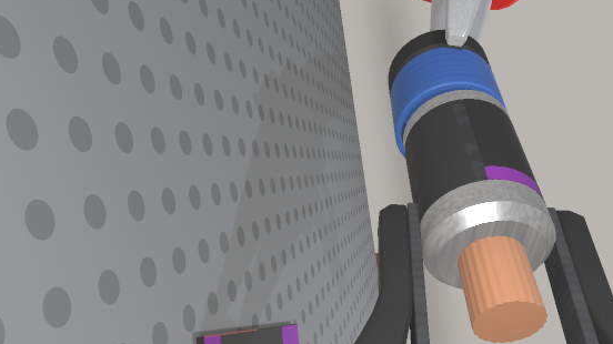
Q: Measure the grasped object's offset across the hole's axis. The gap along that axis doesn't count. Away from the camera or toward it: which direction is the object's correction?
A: Away from the camera.

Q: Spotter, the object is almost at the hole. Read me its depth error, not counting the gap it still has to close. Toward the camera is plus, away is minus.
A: +7 mm
